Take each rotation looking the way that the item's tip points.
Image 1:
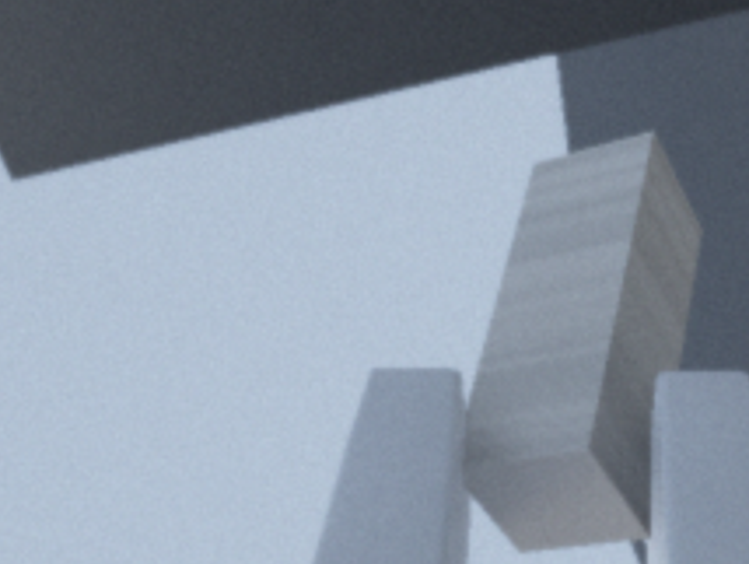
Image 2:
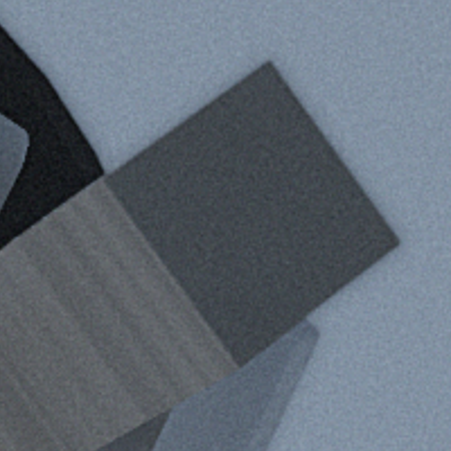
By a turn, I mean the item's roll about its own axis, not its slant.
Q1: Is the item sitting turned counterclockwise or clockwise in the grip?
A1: Counterclockwise
